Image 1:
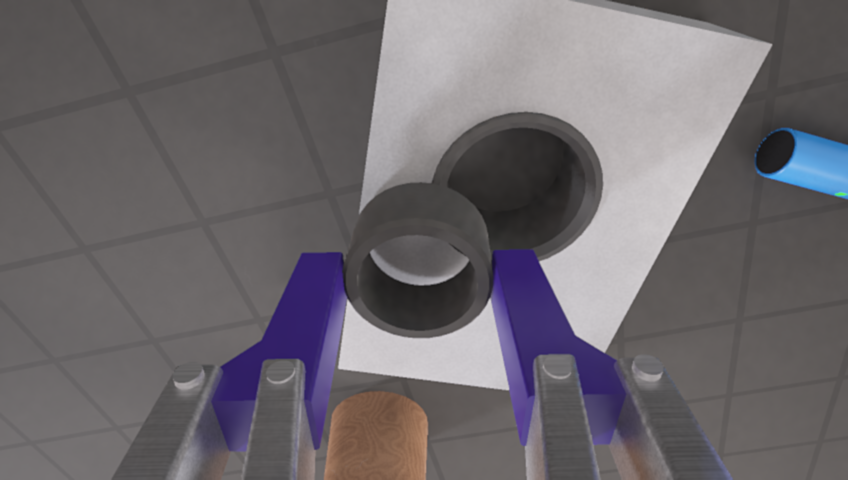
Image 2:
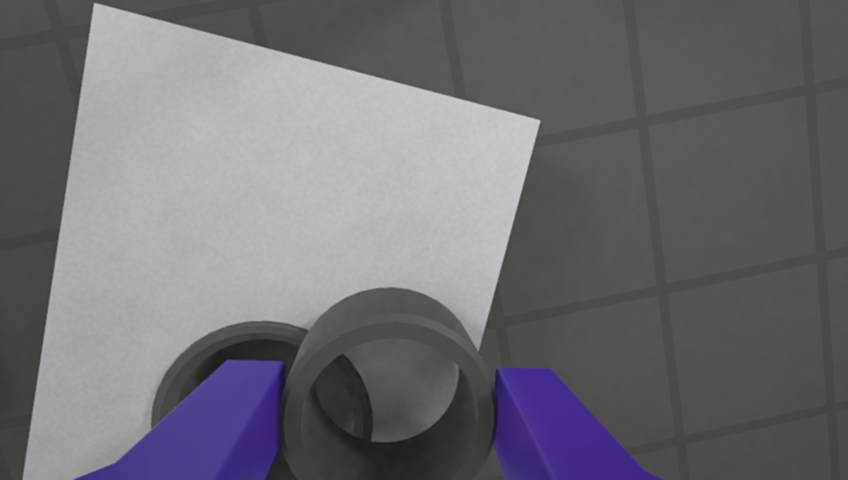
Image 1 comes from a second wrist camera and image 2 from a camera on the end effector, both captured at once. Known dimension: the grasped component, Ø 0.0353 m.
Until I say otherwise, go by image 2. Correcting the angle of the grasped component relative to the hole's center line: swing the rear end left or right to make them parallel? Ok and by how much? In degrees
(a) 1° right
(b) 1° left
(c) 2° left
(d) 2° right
c
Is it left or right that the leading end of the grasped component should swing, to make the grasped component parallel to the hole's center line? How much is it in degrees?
Right, 2°
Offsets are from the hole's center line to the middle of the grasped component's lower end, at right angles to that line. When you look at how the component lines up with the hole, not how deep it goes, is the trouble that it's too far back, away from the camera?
No
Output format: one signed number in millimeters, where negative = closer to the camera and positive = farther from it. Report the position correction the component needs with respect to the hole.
18
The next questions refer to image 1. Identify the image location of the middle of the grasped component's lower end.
(420, 242)
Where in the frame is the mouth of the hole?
(516, 198)
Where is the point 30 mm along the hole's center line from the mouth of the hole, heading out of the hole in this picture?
(541, 268)
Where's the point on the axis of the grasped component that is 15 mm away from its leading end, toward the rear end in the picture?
(417, 277)
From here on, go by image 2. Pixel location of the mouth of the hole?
(262, 428)
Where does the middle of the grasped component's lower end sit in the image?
(387, 375)
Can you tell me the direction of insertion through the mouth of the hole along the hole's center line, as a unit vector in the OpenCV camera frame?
[-0.06, -0.14, 0.99]
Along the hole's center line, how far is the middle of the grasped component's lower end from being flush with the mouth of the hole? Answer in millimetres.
1 mm
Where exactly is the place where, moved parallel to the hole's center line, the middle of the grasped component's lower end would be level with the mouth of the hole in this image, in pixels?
(387, 372)
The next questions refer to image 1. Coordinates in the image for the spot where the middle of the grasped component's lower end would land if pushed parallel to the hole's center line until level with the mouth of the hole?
(420, 239)
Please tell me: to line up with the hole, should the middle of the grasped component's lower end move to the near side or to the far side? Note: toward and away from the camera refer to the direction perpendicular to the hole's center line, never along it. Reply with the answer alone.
Near side
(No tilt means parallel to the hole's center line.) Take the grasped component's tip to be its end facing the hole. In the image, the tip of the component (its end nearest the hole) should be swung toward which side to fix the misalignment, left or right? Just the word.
left
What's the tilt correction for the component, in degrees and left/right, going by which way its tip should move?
2° left
